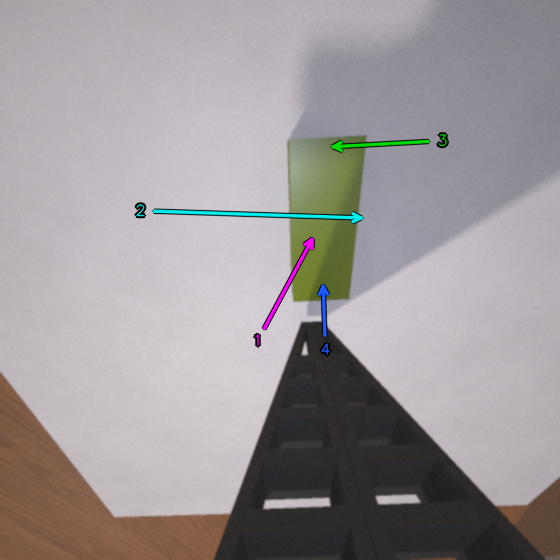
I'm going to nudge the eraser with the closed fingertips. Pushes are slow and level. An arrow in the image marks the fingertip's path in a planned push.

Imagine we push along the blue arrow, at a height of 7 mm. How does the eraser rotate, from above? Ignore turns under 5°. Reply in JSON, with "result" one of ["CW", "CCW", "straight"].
{"result": "straight"}

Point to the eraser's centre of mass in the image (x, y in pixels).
(321, 227)
